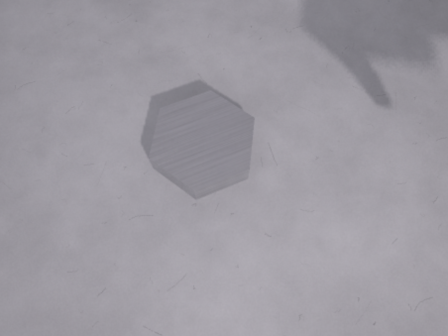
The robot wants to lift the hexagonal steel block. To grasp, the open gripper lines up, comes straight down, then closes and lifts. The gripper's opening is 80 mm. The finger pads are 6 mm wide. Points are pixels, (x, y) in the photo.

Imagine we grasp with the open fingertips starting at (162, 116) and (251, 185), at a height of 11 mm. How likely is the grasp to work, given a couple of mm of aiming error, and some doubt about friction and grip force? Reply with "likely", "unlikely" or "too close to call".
too close to call
